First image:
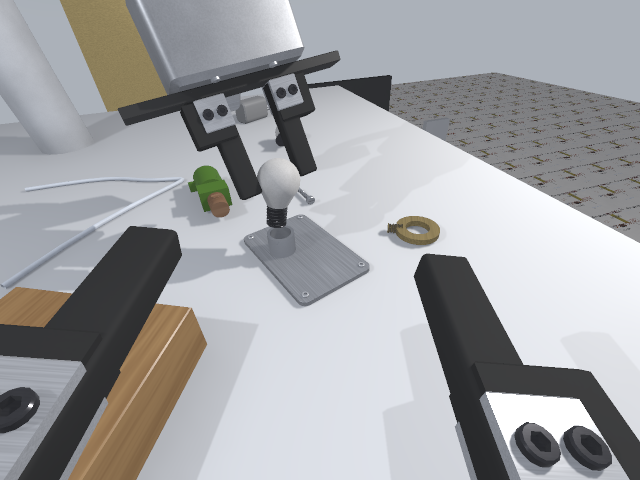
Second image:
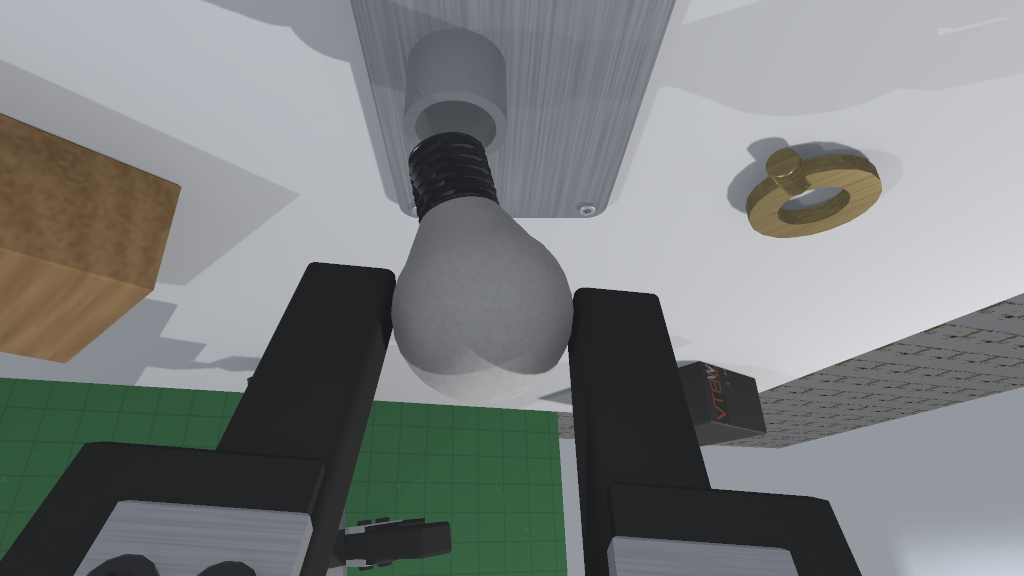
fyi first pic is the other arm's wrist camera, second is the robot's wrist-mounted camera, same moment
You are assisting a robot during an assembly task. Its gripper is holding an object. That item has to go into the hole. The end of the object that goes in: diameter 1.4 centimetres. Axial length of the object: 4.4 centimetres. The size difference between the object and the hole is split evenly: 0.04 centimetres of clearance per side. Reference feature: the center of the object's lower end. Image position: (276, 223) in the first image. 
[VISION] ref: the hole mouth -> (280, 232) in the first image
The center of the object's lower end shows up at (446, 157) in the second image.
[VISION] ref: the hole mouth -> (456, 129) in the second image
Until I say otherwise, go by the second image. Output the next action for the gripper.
Swing the object's tail end 11.7° to the left and 2.4° away from the viewer, pivoting on its leading end. Move the object 1.6 mm to the right and 1.1 mm away from the viewer. Then push it straight in.
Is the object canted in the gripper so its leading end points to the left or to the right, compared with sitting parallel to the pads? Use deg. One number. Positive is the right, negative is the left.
-17.0
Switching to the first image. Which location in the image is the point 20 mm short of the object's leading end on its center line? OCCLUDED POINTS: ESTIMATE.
(277, 196)
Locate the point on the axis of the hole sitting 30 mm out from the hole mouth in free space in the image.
(275, 194)
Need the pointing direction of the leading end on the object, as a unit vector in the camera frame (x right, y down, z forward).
[-0.11, 0.86, 0.50]
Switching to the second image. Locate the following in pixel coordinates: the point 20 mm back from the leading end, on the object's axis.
(469, 253)
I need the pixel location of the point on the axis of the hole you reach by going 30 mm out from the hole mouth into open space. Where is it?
(453, 275)
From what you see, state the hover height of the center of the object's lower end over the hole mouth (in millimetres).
7.4
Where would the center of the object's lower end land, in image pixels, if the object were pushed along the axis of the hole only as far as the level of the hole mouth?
(447, 125)
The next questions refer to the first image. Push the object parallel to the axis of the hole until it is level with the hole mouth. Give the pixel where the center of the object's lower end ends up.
(277, 232)
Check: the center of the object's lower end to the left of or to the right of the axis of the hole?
Left
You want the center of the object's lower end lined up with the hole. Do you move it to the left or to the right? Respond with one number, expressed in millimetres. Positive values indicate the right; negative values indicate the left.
1.9
